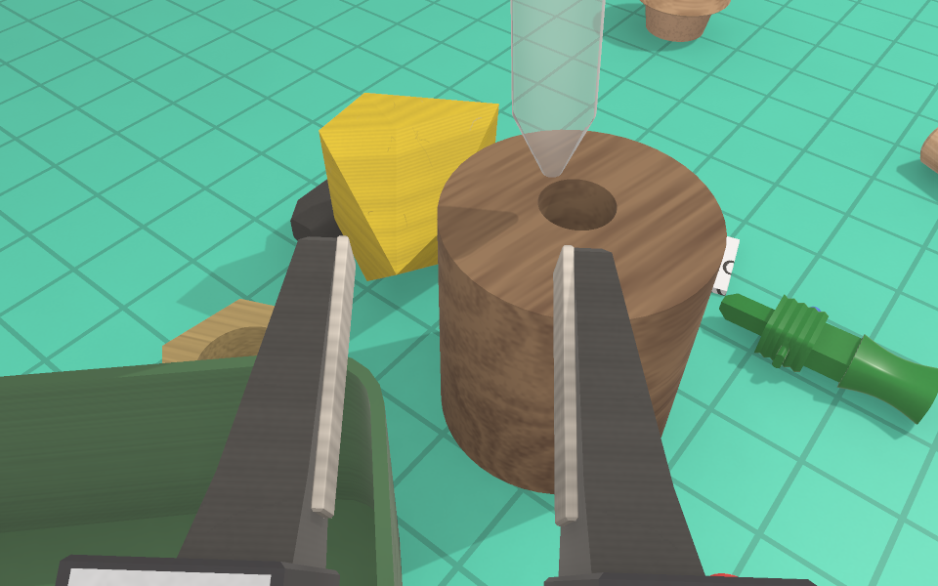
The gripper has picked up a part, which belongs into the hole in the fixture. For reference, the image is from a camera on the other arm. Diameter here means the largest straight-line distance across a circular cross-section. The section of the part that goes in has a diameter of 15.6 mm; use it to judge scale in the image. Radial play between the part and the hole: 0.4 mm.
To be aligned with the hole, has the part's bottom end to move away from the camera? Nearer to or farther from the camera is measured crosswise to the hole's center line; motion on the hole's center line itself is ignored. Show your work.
Lower end at (552, 171), hole at (577, 204)
Gap along the axis ≈ 9.7 mm
Pushed straight in, it lands at (547, 208)
Its miss has a component of 8.2 px towards the camera
Scale that way ≈ 3.13 px/mm
Offset = 8.2 / 3.13 = 2.6 mm
Answer: yes
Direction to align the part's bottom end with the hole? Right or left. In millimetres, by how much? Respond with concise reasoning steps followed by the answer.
Lower end at (552, 171), hole at (577, 204)
Gap along the axis ≈ 9.7 mm
Pushed straight in, it lands at (547, 208)
Its miss has a component of 28.6 px left
Scale that way ≈ 4.84 px/mm
Offset = 28.6 / 4.84 = 5.9 mm
Answer: right, 5.9 mm
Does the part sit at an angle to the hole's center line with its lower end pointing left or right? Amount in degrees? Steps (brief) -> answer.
Lower end at (552, 171)
30 mm back along its center line: (556, 30)
If it were straight, that would be at (567, 31)
The difference has a component of 11.0 px left
At about 5.89 px/mm, that's 11.0 / 5.89 = 1.9 mm
Its back end leans asin(1.9 / 30) = 4° that way, so its lower end points right
Answer: right, 4 degrees
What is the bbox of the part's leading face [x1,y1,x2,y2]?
[542, 165, 561, 177]
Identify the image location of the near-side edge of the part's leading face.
(551, 177)
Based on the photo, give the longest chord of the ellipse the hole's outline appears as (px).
79 px
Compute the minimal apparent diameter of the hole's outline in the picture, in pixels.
51 px
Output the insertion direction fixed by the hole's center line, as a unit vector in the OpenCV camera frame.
[-0.01, 0.68, 0.73]
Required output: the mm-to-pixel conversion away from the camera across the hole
3.1
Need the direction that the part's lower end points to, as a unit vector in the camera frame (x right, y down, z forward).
[0.05, 0.69, 0.72]
